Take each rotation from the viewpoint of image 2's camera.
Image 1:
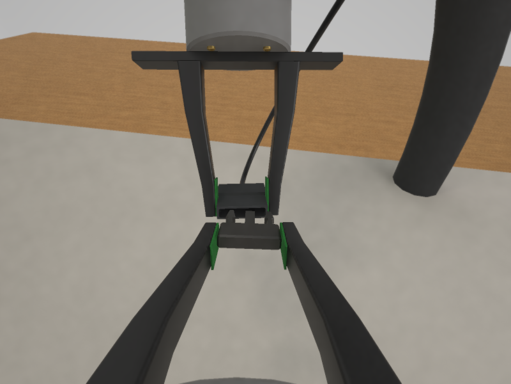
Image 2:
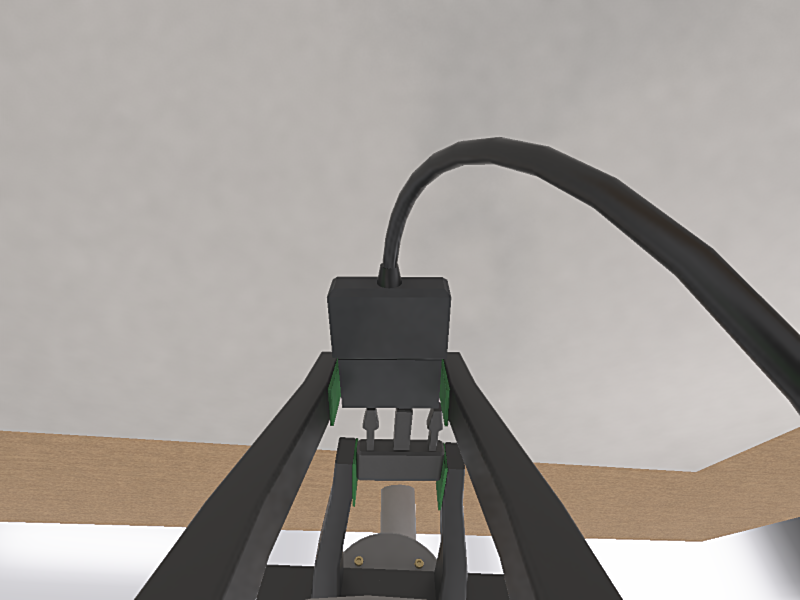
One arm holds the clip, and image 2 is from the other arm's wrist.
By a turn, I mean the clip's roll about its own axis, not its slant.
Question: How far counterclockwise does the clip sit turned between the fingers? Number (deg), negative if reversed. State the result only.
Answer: 3
